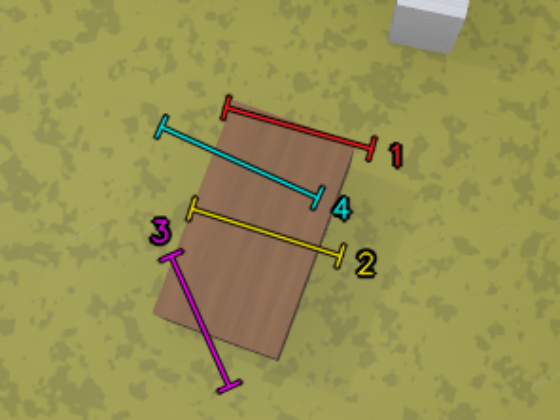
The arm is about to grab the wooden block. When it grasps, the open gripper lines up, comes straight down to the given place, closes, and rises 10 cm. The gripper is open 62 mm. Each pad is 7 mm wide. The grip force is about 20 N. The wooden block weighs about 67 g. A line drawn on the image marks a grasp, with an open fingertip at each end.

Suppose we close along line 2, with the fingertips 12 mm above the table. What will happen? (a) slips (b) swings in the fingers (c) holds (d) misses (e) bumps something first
c
